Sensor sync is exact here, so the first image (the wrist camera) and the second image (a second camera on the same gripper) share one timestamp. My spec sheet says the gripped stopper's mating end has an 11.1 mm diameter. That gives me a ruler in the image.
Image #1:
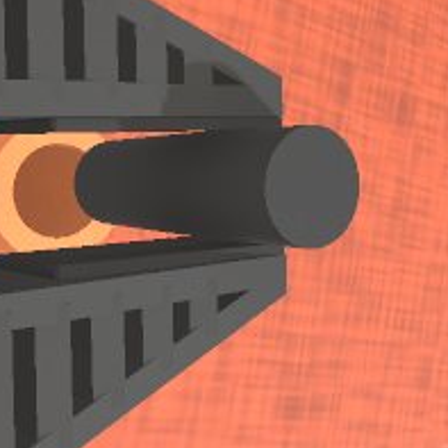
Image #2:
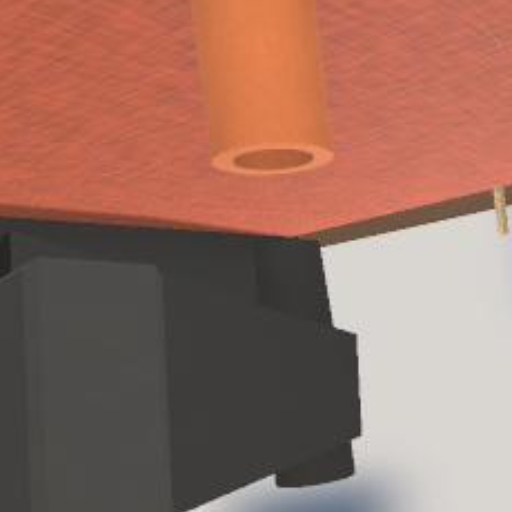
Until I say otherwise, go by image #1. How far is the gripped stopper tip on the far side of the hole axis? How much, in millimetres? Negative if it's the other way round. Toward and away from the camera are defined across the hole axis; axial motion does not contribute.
-0.5
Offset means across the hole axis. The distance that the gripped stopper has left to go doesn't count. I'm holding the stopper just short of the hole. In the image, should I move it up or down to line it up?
down
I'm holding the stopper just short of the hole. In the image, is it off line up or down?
up
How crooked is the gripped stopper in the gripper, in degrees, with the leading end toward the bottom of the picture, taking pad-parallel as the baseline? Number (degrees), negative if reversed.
0
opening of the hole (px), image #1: [59, 190]
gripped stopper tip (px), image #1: [112, 182]
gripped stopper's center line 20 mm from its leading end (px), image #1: [217, 184]
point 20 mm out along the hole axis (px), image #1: [150, 193]
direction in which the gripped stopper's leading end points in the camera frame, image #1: [-0.77, 0.01, 0.64]
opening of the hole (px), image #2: [273, 160]
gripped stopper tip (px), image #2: [286, 245]
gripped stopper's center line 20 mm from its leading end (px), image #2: [303, 379]
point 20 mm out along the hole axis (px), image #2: [290, 293]
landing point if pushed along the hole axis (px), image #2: [275, 157]
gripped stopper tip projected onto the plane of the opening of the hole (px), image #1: [55, 181]
